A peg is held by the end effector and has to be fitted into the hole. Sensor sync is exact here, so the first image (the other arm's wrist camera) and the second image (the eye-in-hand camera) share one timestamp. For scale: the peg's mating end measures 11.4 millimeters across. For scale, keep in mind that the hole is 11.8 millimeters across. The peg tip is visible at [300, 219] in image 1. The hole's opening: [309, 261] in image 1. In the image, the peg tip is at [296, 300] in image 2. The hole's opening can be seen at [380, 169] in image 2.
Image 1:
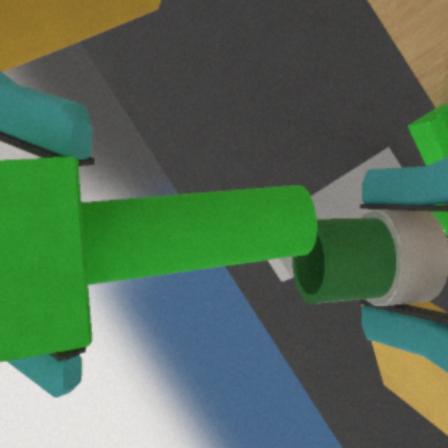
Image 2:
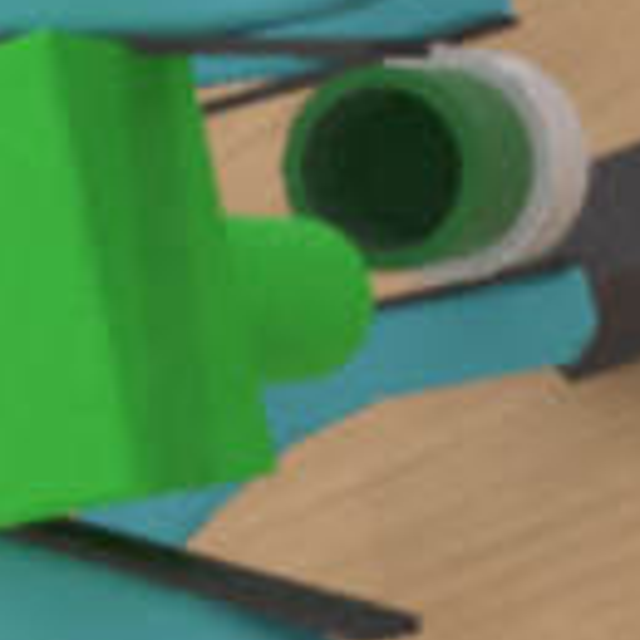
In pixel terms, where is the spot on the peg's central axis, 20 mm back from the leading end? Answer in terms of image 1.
[178, 233]
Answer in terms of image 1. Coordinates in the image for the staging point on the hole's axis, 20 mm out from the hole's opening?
[196, 267]
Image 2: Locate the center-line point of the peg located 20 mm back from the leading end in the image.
[169, 302]
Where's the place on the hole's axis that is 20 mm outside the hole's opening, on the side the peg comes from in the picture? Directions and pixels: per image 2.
[277, 178]
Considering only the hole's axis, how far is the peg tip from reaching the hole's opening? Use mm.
5 mm
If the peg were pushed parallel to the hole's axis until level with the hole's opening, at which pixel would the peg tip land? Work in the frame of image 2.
[319, 294]
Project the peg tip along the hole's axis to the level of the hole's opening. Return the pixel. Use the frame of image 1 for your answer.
[326, 219]
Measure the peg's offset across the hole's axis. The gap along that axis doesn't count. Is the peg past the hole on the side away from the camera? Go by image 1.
No
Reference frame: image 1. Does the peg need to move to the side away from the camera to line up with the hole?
Yes
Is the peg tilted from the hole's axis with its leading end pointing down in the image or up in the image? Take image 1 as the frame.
up
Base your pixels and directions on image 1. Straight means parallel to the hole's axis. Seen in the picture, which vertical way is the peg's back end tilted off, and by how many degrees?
Down, 4°
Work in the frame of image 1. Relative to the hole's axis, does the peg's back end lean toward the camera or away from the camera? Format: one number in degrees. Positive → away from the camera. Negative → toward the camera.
-1
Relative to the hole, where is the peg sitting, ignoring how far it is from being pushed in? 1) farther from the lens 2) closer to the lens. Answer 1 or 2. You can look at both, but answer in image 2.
1
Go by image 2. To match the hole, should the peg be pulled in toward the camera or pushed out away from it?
Pulled in
